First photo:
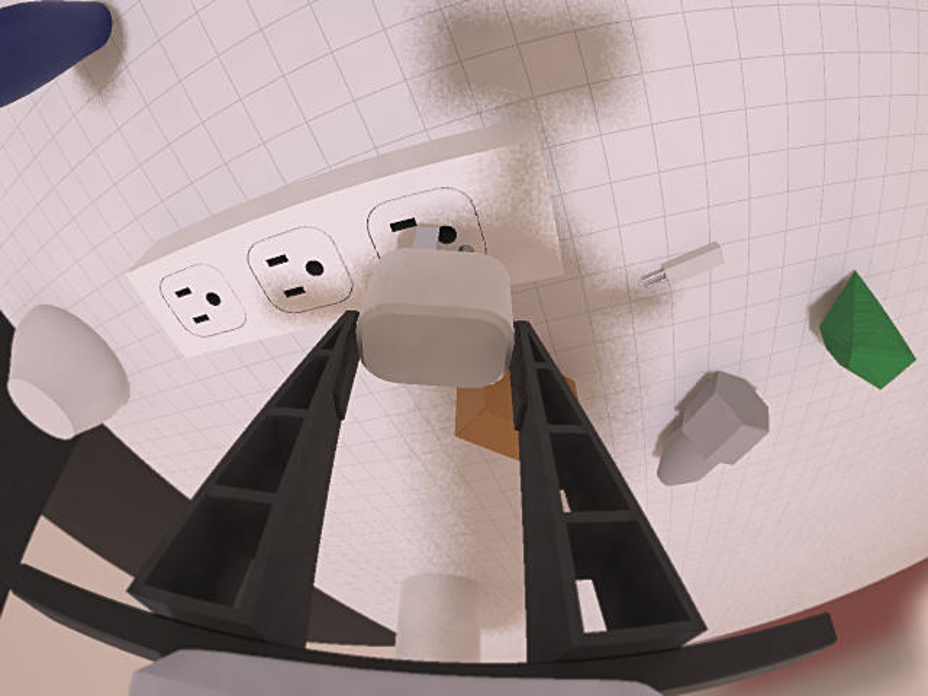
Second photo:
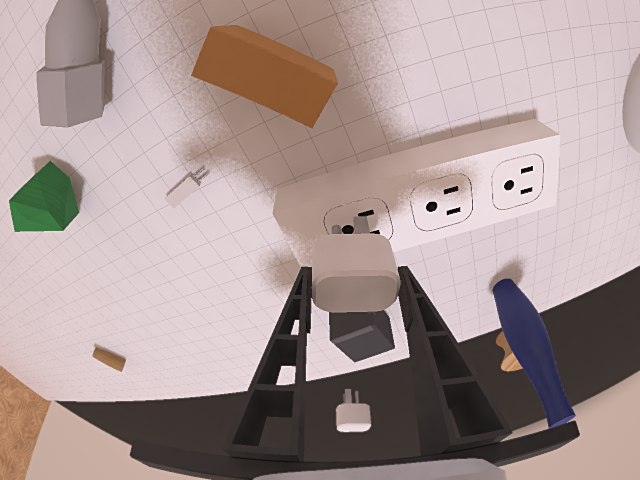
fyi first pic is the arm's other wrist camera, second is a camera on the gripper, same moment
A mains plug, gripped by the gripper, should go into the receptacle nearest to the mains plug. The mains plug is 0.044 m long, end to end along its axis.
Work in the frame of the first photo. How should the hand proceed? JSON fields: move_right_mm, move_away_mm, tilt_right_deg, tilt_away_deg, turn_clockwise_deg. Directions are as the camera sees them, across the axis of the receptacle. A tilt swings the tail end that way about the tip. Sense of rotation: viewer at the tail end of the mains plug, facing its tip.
{"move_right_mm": -5.8, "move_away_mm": -0.8, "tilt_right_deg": 0, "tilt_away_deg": 0, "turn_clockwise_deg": -19}
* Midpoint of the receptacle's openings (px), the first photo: (426, 239)
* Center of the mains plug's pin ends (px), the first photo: (445, 249)
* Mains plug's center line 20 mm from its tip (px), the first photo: (440, 289)
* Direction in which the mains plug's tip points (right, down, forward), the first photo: [0.02, -0.68, 0.73]
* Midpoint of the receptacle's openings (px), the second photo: (359, 226)
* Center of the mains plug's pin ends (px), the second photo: (348, 228)
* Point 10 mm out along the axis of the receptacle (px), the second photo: (361, 239)
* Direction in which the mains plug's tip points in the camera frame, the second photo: [-0.01, -0.62, 0.78]
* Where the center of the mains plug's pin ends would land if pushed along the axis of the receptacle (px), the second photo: (348, 224)
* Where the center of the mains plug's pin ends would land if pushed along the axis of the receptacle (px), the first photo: (446, 244)
